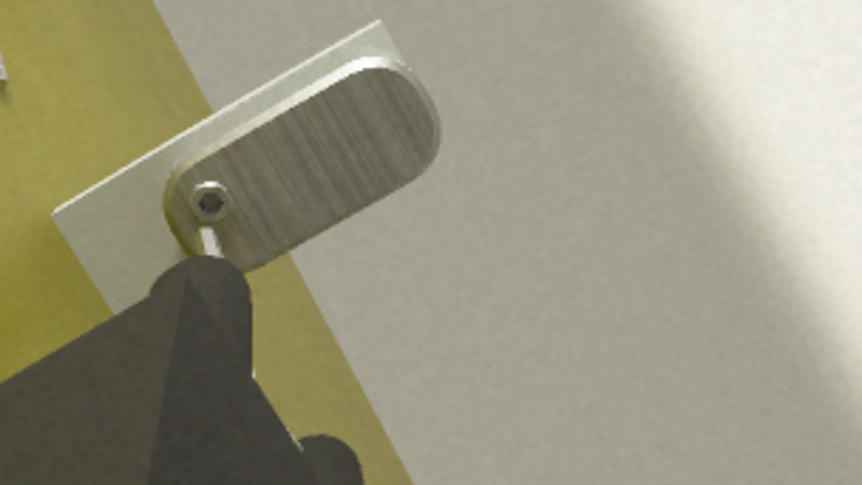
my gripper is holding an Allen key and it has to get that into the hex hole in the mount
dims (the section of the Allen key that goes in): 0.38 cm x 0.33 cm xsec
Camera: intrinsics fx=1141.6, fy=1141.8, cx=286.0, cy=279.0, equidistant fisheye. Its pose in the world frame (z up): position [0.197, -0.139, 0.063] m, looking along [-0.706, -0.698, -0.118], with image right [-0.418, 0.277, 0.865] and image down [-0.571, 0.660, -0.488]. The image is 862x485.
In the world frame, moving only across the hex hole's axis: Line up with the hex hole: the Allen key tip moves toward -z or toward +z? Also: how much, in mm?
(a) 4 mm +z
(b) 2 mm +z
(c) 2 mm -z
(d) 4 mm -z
b
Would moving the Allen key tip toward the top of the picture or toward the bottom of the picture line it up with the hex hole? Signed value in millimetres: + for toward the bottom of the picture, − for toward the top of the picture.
-3
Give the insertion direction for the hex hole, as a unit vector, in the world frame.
[-0.50, -0.86, 0.00]
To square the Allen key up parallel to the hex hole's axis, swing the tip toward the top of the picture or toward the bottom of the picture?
down
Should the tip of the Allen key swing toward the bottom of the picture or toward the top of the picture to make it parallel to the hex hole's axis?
down
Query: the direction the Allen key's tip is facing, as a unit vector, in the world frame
[-0.15, -0.99, 0.02]
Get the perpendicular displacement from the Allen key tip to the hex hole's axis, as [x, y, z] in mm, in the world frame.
[1.8, -1.1, 1.8]
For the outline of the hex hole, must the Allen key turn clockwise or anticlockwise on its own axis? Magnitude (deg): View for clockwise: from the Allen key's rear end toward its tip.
Unclear from this view: somewhere between 13 degrees clockwise and 20 degrees anticlockwise. I'd look again from closer, or from another side.
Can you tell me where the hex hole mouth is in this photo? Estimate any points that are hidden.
(210, 203)
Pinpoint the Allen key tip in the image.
(205, 235)
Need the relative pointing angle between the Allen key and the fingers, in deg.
21
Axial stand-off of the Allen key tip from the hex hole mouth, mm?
Hard to tell when looking along the axis: about 8 to 30 mm. A look from the side would help.
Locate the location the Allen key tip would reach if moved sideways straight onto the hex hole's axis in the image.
(208, 220)
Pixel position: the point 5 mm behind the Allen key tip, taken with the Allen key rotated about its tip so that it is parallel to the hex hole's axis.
(204, 243)
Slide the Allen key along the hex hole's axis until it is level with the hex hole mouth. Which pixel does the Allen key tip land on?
(208, 218)
